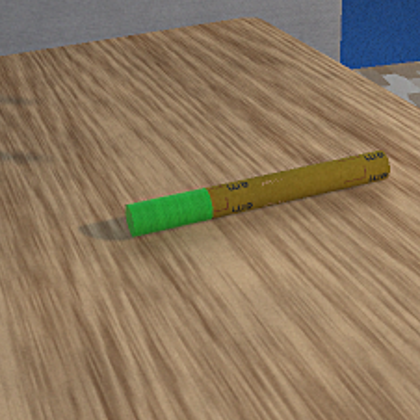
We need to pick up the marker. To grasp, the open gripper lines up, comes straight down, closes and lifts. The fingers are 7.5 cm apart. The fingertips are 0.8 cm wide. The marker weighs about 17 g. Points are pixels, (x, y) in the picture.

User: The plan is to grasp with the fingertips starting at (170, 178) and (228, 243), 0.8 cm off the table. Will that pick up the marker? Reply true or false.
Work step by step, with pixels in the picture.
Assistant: Way in: clear.
The fingers overlap it by 0.8 cm from their tips.
Width at the pads: 1.5 cm
Once gripped, the pads press on it about 5° from head-on.
Weight: about 17 g
Center of mass: (261, 191), 3.6 cm horizontally from the middle of where it's gripped
The pads can hold that.
Answer: true
